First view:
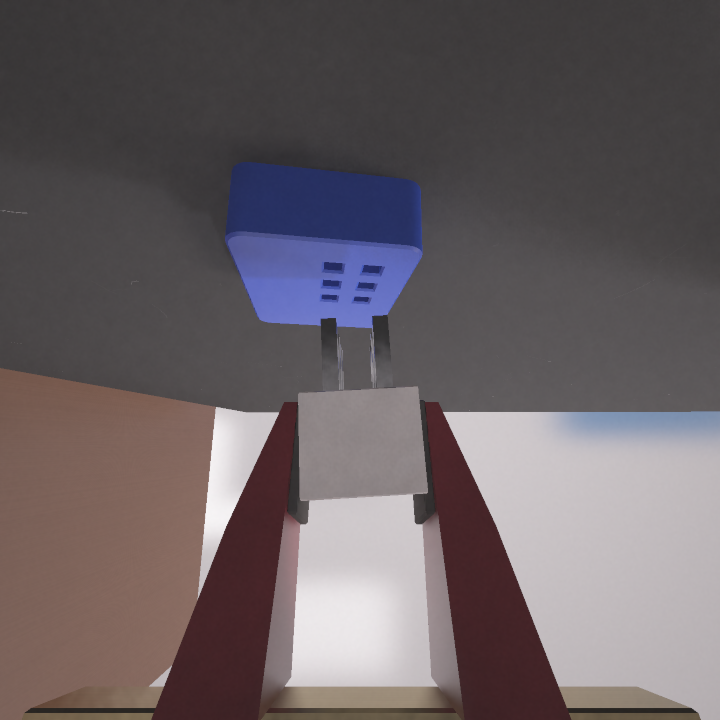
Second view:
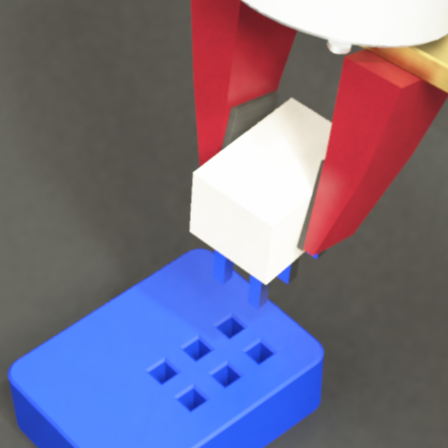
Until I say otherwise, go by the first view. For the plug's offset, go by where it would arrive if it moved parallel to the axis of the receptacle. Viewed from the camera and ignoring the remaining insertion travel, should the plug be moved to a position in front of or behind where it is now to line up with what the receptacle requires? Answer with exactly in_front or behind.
behind

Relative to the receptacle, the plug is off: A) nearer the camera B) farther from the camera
A

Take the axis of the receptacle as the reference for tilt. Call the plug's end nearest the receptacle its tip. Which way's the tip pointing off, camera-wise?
Away from the camera.

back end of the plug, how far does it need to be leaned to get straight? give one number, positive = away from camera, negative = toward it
+2°

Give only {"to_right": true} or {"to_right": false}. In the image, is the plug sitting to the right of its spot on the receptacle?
{"to_right": true}

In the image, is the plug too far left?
No

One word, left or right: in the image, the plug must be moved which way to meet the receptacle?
left

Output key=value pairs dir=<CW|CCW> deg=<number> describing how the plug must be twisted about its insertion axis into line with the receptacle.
dir=CW deg=8

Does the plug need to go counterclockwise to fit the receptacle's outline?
No

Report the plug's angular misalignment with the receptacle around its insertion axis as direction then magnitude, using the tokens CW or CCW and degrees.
CCW 8

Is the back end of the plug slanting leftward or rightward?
It slants rightward.
